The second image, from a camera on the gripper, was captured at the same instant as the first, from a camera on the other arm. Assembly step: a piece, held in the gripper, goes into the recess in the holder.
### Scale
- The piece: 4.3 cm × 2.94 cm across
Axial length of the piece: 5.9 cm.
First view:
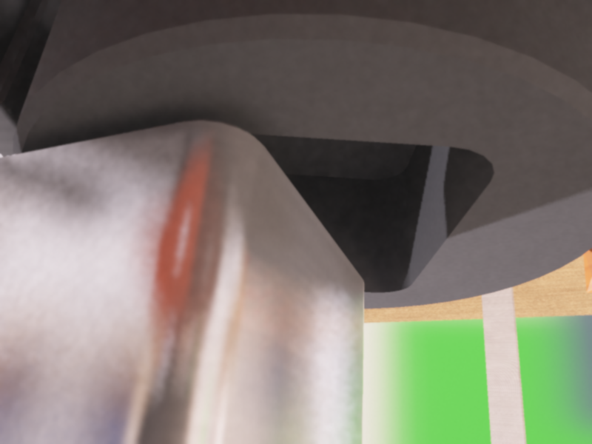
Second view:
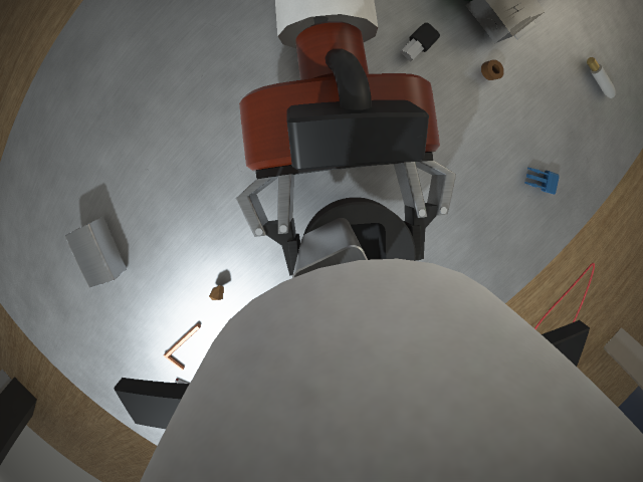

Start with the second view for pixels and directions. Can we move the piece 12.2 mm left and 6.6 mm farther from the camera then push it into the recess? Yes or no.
No. That move goes the wrong way. Turn the piece 22° clockwise, as seen from its tail end. Shift the piece 12.2 mm right and 6.6 mm farther from the camera. Then guide it straight in.
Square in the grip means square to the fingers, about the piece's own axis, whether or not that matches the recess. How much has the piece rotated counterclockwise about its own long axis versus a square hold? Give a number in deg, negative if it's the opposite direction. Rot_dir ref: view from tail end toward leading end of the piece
20
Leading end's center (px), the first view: [211, 236]
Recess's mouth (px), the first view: [320, 237]
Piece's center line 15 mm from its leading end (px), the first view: [191, 363]
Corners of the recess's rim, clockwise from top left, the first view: [161, 128], [514, 150], [403, 294], [221, 282]
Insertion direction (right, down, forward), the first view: [0.06, -0.91, 0.42]
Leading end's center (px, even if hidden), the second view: [338, 258]
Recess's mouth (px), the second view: [360, 260]
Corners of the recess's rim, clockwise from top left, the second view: [331, 226], [385, 222], [386, 292], [336, 296]
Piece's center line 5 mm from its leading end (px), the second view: [338, 261]
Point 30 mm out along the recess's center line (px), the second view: [368, 280]
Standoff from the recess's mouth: 2.3 mm
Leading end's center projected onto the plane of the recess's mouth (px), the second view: [337, 257]
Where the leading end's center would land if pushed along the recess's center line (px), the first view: [213, 219]
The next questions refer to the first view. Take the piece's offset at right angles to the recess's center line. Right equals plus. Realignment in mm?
13.7 mm
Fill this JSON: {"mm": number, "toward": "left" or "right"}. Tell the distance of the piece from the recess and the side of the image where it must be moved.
{"mm": 13.7, "toward": "right"}
